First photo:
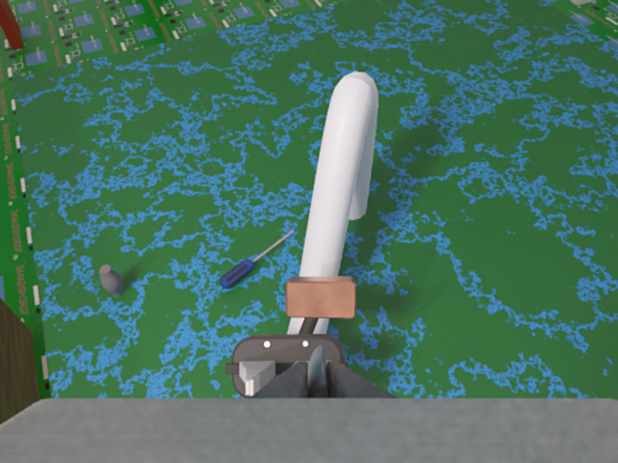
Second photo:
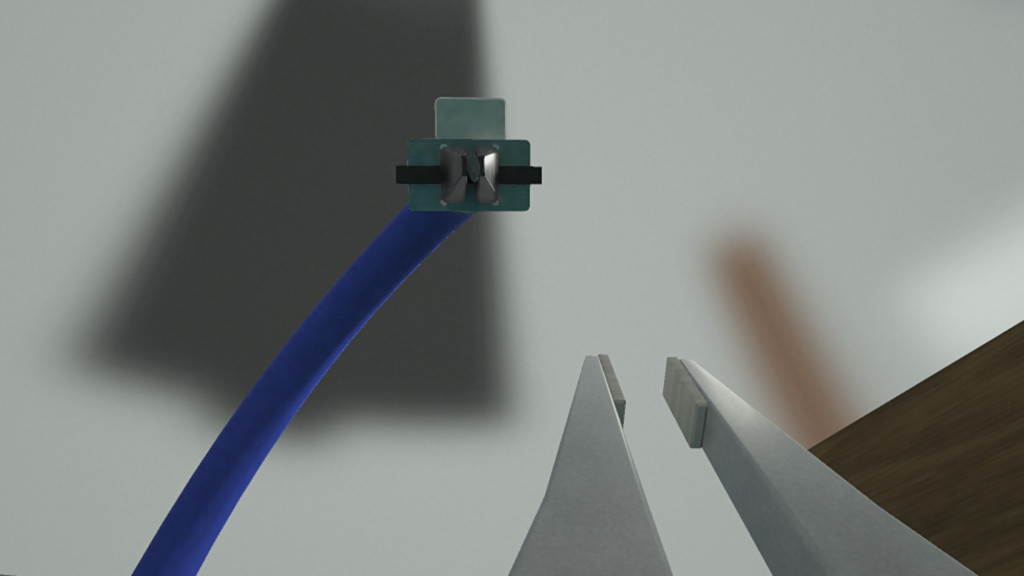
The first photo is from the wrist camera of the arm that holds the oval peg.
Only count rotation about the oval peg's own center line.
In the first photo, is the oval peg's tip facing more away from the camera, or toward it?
away
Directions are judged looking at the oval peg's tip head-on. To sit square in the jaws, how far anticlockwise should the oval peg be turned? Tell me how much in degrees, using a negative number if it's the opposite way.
-16
